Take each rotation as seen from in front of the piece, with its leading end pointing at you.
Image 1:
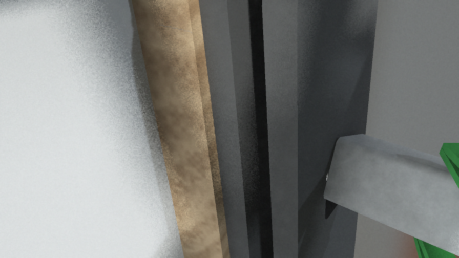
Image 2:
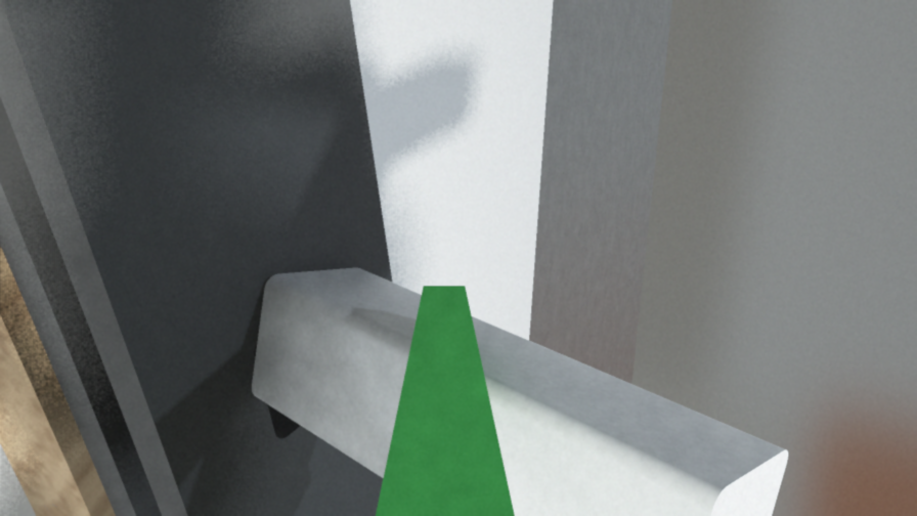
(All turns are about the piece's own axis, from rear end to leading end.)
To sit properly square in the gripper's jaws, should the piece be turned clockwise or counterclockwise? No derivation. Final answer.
Clockwise
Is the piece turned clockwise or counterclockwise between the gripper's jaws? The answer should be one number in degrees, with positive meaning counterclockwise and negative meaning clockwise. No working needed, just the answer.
23.8
